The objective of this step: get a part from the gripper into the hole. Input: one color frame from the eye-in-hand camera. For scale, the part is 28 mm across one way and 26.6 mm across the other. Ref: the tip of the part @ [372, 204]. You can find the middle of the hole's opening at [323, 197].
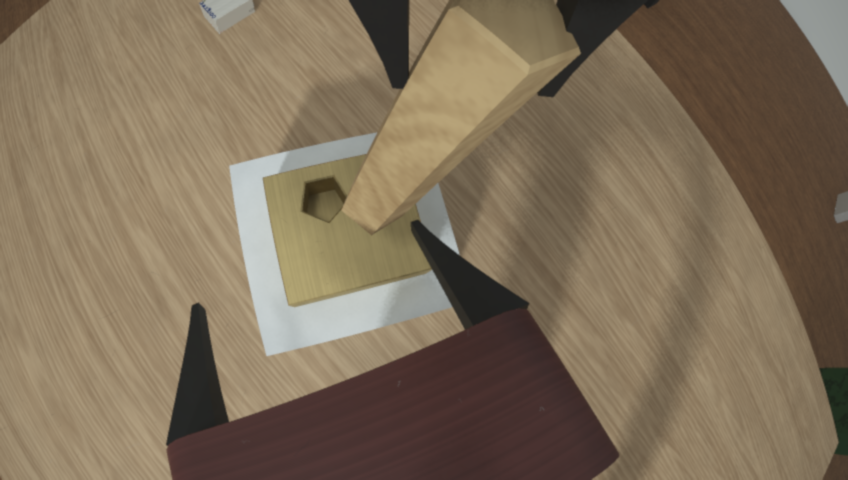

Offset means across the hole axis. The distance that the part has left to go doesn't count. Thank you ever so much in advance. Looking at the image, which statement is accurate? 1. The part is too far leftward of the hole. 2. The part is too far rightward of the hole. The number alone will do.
2
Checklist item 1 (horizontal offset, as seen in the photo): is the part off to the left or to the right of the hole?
Right
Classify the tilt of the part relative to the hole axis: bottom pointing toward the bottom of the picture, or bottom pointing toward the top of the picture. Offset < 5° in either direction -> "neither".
neither
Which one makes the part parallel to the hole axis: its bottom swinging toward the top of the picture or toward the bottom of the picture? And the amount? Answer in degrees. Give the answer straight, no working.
Up, 1°
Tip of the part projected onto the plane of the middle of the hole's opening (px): [366, 234]
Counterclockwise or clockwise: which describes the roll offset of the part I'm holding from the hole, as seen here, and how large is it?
Clockwise, 17°.
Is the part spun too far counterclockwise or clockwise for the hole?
Clockwise
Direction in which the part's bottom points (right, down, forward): [-0.33, 0.21, 0.92]
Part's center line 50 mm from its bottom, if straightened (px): [381, 161]
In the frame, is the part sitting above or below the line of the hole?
Below
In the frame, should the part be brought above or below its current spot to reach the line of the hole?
Above
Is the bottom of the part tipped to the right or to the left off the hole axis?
Left
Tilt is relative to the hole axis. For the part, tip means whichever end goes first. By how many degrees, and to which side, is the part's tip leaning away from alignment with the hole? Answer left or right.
9 degrees, left
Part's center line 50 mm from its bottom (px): [403, 161]
